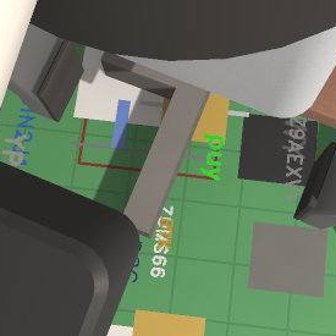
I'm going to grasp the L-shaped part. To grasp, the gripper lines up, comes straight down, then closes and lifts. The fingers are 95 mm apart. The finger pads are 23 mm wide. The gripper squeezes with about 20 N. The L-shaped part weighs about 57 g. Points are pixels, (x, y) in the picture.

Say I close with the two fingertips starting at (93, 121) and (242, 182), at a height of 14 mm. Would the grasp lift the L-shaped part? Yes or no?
Yes
